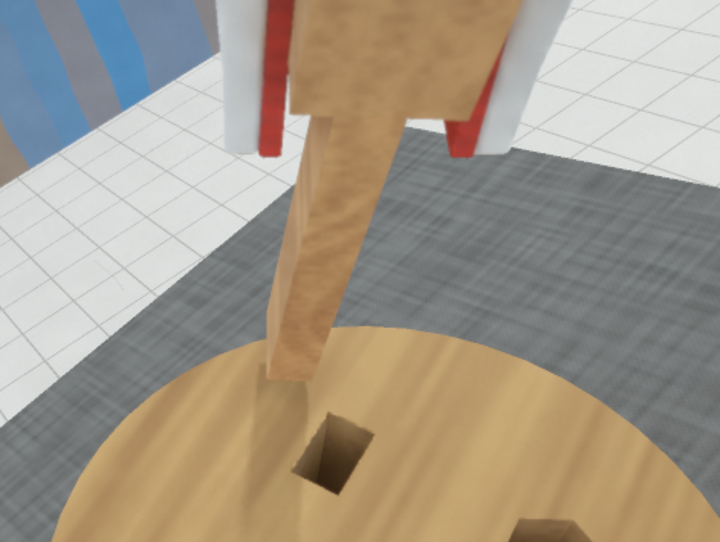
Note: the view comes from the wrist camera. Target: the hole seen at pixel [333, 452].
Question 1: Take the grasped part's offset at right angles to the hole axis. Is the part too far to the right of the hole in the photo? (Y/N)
N

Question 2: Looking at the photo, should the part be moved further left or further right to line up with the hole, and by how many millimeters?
Further right, 6.7 mm

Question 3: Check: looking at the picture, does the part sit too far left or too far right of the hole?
Too far left

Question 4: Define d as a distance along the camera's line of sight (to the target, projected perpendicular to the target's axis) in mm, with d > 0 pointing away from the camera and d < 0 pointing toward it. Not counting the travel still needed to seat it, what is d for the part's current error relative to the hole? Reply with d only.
11.5

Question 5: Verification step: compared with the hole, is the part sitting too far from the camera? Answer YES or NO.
YES

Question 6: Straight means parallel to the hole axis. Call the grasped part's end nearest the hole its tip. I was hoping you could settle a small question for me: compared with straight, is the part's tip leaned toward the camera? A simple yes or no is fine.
No

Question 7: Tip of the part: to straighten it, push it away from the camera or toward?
Toward

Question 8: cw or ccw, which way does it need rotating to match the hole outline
cw

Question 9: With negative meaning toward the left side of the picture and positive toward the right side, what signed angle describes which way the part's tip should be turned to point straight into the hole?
+5°

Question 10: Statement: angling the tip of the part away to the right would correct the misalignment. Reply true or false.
true
